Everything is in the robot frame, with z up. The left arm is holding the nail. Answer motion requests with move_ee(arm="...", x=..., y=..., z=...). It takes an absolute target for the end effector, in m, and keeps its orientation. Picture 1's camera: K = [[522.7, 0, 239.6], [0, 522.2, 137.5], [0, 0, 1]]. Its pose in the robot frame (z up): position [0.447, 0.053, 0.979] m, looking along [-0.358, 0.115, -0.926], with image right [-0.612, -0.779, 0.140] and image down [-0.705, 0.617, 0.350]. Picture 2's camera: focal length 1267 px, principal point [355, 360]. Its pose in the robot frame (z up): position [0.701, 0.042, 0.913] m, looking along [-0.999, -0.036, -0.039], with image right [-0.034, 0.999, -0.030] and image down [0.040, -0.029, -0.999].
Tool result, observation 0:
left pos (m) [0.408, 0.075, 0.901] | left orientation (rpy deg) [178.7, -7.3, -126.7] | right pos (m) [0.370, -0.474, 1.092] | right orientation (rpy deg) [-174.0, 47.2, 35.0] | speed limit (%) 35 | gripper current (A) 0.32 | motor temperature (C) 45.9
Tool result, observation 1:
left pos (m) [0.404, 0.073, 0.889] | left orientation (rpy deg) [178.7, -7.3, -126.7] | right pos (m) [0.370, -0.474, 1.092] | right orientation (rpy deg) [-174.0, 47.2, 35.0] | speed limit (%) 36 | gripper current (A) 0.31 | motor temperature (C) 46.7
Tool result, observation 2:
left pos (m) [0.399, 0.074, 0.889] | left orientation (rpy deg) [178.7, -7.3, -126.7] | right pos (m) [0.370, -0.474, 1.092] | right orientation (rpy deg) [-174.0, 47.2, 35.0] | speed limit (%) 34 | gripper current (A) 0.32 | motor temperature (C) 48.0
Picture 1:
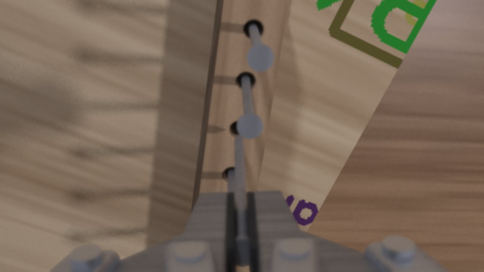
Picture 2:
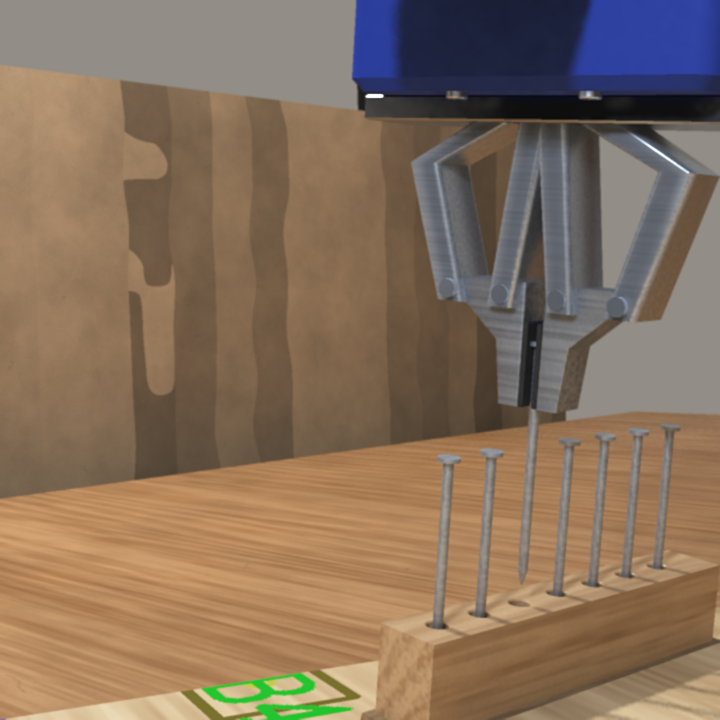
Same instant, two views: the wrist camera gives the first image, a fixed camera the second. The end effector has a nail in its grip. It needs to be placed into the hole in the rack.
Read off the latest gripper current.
0.32 A
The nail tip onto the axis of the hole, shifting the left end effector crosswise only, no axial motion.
move_ee(arm="left", x=0.399, y=0.074, z=0.889)
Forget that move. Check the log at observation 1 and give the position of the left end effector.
[0.404, 0.073, 0.889]
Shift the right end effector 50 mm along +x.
move_ee(arm="right", x=0.420, y=-0.474, z=1.092)
